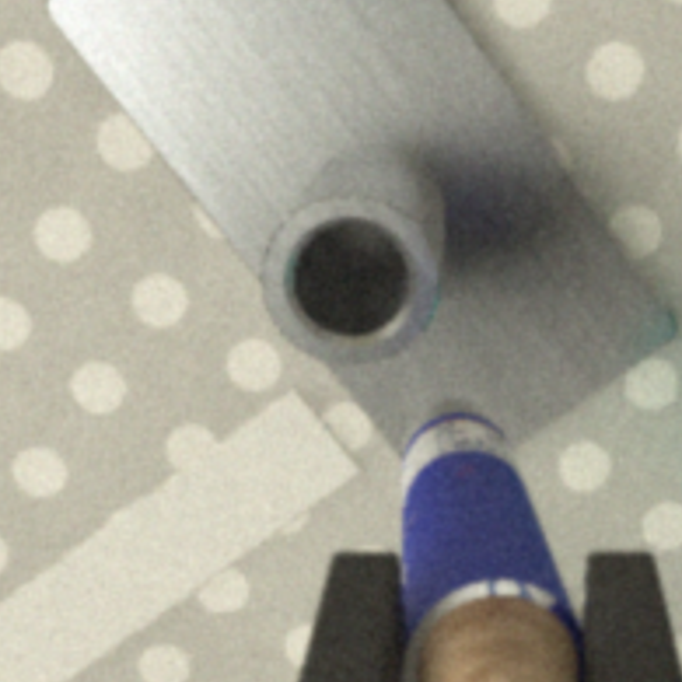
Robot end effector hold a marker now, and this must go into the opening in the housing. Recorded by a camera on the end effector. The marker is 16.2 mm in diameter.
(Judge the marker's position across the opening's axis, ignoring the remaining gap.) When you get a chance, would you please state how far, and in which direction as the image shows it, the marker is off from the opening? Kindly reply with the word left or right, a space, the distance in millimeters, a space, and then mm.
right 20 mm

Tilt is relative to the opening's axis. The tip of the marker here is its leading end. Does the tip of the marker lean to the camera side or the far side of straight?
It leans to the far side, by 8°.

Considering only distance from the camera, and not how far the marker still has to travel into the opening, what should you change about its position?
Move it closer to the camera

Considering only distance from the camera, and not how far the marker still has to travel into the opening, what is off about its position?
It is too far from the camera

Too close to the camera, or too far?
Too far.
